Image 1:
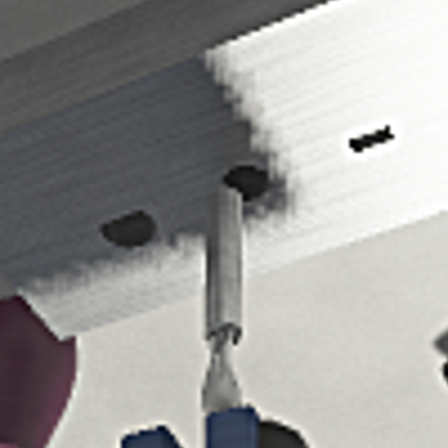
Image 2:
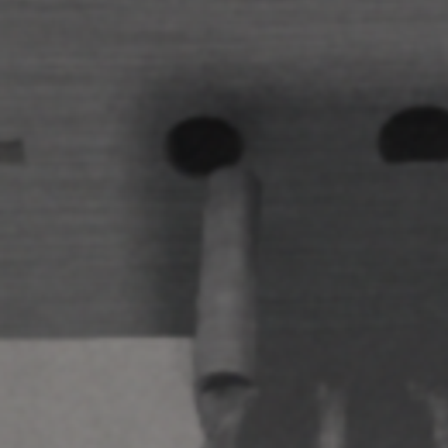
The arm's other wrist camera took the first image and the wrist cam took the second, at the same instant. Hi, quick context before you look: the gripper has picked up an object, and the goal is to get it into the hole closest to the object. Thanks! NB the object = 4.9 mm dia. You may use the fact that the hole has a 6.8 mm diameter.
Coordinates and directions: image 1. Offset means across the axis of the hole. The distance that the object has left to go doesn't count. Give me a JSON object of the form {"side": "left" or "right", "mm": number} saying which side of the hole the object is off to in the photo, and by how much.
{"side": "left", "mm": 3.0}

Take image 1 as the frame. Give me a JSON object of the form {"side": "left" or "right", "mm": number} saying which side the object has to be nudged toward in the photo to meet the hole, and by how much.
{"side": "right", "mm": 3.0}

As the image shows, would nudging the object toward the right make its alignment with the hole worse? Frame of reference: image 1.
No
